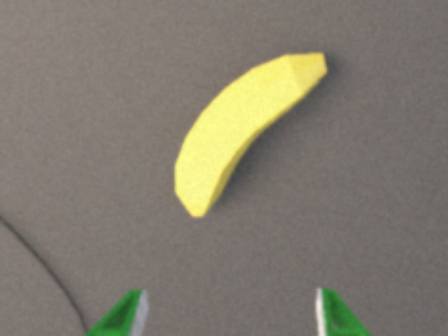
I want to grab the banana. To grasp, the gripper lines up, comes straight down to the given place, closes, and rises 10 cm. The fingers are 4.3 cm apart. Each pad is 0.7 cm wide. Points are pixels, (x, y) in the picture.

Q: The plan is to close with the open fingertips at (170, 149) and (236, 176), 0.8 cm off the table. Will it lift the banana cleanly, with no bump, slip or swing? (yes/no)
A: yes
